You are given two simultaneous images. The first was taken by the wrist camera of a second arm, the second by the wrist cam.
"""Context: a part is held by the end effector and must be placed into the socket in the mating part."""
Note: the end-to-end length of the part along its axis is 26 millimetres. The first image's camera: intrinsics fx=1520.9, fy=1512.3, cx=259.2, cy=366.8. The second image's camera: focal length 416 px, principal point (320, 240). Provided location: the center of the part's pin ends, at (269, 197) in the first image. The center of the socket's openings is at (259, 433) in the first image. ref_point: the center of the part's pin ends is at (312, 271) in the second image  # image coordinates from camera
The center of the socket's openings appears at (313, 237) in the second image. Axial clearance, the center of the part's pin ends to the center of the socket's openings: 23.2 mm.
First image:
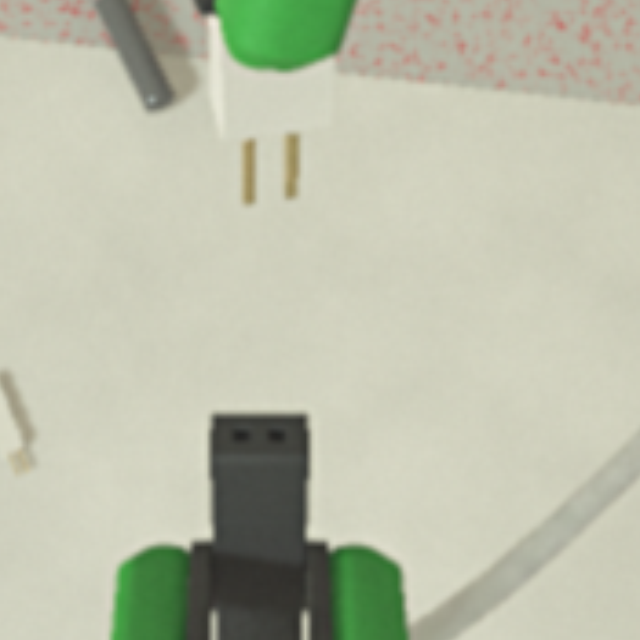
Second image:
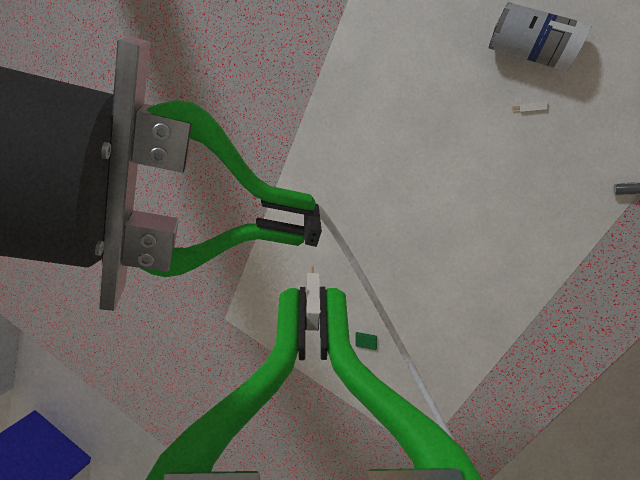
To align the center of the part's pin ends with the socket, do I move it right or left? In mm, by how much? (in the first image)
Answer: 0.6 mm left
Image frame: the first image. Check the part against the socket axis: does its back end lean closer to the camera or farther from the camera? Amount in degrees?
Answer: 2° closer
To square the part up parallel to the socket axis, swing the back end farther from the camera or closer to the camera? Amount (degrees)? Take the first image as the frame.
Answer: 2° farther
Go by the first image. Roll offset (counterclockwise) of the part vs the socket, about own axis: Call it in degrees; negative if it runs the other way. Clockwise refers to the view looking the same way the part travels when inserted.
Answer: +12
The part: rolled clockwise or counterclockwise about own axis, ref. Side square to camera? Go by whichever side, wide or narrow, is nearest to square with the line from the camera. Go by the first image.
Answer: Counterclockwise
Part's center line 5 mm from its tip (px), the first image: (270, 133)
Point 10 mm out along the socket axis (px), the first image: (259, 337)
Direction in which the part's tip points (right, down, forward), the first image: [-0.01, 0.65, 0.76]
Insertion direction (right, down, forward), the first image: [0.00, 0.67, 0.74]
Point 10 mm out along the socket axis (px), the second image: (314, 250)
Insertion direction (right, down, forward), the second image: [-0.05, -0.45, 0.89]
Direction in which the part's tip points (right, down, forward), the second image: [-0.02, -0.44, 0.90]
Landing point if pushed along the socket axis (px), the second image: (310, 238)
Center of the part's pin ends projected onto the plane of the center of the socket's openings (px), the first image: (267, 444)
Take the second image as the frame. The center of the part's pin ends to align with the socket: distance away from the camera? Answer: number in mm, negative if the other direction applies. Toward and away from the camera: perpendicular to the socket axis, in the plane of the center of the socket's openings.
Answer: -0.2
